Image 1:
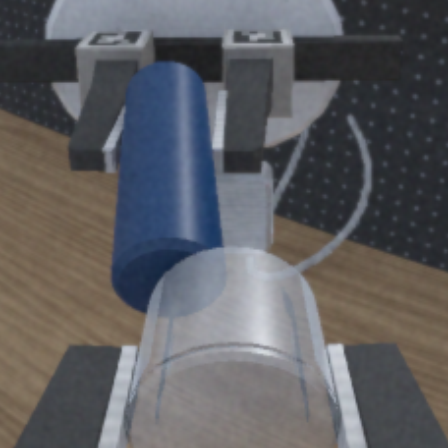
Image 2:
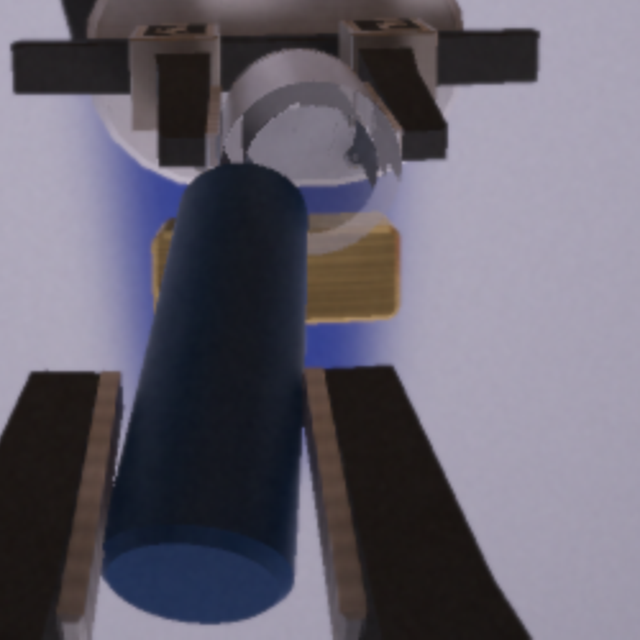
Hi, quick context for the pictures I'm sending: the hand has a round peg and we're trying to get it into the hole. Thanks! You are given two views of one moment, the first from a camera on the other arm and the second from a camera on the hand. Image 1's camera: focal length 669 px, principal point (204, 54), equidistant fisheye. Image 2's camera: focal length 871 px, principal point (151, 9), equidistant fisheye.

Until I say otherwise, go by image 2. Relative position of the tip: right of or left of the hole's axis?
Left
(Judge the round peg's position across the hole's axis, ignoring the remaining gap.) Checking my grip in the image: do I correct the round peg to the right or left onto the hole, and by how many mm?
Right, 10 mm
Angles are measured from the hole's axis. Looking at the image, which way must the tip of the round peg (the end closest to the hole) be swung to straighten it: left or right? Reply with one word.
left
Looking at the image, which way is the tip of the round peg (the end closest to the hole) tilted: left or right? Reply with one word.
right
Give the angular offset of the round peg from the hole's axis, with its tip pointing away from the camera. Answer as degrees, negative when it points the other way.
-15
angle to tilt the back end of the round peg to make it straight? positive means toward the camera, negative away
+15°
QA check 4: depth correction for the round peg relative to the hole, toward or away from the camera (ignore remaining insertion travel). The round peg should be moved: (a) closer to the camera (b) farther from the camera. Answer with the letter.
a
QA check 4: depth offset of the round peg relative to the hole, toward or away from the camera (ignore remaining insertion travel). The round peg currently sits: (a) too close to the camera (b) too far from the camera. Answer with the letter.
b
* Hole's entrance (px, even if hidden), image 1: (232, 320)
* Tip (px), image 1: (169, 285)
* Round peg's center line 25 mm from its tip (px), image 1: (167, 179)
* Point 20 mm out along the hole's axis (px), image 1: (232, 254)
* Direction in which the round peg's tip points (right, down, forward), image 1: [0.06, 0.45, -0.89]
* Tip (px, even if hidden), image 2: (243, 211)
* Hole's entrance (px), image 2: (311, 171)
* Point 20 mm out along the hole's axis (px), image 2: (328, 228)
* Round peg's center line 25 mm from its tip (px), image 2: (226, 348)
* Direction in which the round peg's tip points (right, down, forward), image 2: [0.16, -0.39, 0.91]
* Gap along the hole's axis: 0.002 m
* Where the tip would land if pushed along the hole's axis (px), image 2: (243, 205)
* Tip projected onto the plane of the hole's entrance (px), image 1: (167, 293)
